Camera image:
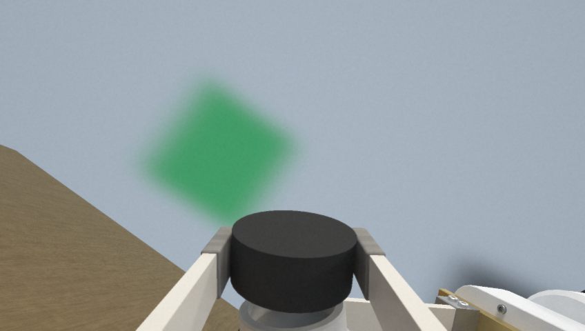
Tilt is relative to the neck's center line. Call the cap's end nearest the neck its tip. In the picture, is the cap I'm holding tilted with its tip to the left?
Yes

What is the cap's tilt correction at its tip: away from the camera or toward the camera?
The tip needs 6.4° toward the camera.

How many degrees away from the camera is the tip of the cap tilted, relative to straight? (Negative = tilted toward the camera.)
6.4°

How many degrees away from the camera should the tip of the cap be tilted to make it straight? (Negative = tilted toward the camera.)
-6.4°
